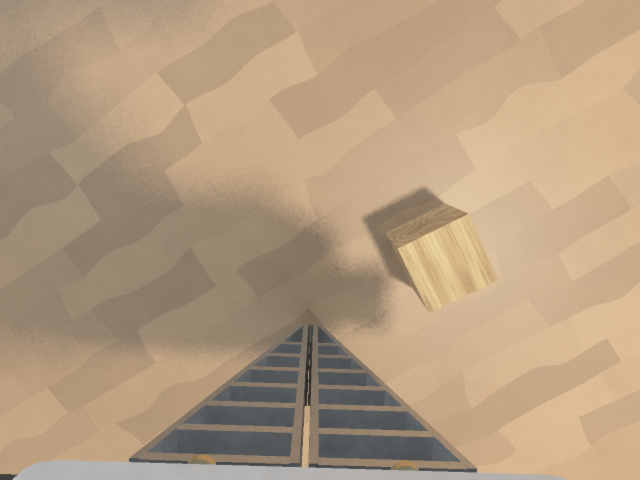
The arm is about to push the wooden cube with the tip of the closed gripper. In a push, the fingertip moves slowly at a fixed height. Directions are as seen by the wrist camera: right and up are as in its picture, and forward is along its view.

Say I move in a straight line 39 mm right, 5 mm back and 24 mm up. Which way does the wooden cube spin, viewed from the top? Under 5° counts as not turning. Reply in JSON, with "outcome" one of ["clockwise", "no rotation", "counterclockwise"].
{"outcome": "counterclockwise"}

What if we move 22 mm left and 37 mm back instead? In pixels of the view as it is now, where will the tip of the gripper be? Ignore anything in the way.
(227, 373)

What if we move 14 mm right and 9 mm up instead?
(347, 316)
